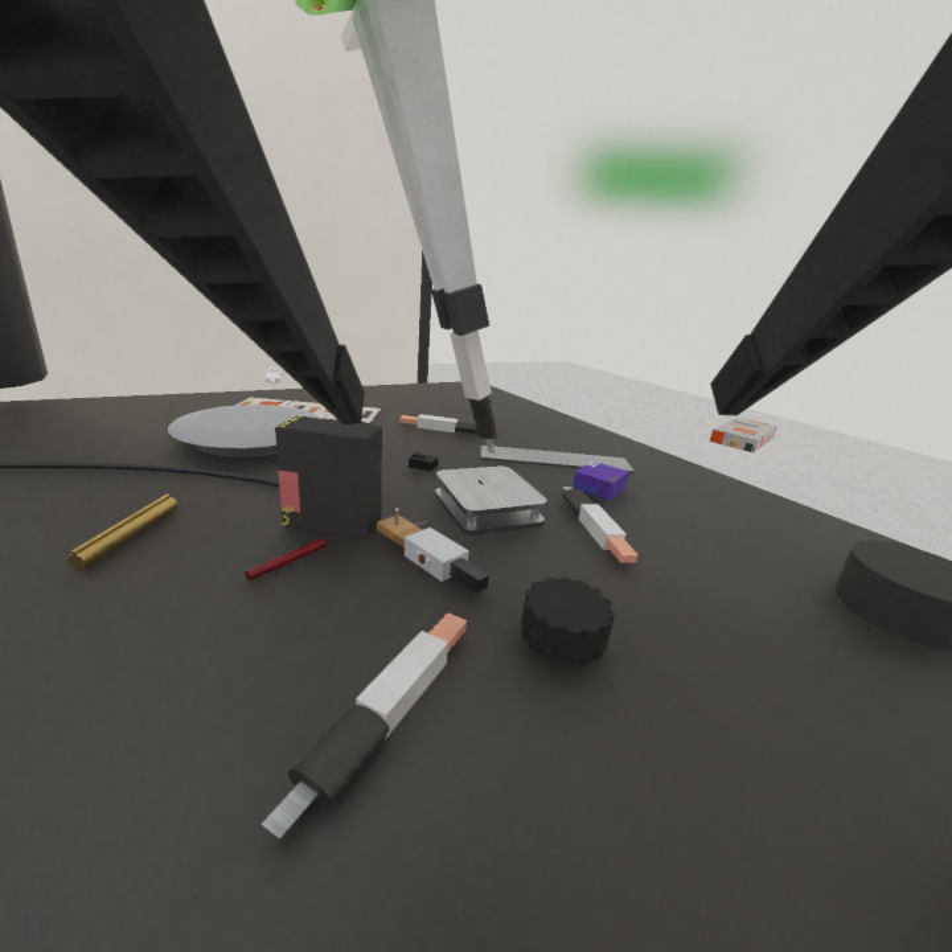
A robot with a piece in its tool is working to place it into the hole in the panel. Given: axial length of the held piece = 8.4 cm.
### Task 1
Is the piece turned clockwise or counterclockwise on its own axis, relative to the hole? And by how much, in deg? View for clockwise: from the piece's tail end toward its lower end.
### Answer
Can't tell exactly from this view: probably between 12 deg counterclockwise and 71 deg counterclockwise. A closer look or another angle would help.
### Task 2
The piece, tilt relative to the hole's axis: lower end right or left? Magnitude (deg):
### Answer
17 deg right
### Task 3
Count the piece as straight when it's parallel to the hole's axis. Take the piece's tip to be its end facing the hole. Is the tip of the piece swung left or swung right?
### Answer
It's swung right.
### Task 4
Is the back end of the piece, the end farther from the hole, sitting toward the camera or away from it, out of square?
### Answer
Toward the camera
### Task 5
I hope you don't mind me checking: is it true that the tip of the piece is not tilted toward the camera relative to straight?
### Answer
Yes
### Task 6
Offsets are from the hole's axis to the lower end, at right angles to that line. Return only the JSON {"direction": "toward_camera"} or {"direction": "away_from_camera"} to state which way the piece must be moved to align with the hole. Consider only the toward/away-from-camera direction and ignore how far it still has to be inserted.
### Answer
{"direction": "away_from_camera"}
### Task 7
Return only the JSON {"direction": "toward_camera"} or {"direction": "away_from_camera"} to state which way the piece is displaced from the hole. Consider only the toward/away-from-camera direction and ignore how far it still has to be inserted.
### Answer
{"direction": "toward_camera"}
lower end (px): [491, 452]
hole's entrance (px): [480, 482]
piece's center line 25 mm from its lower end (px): [482, 411]
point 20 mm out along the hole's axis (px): [483, 449]
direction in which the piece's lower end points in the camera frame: [0.22, 0.83, 0.51]
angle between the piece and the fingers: 0 deg
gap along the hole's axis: 20.2 mm
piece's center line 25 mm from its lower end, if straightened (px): [496, 408]
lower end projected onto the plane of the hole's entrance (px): [488, 486]
